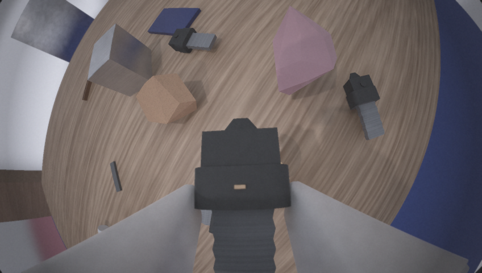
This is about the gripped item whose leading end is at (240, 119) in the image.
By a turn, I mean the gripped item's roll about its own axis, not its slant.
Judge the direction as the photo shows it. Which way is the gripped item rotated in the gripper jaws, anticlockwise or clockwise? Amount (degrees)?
anticlockwise, 4.0°
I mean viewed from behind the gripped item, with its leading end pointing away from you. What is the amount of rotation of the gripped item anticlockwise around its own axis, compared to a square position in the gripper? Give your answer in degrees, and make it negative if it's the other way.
4.0
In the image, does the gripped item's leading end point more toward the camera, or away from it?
away
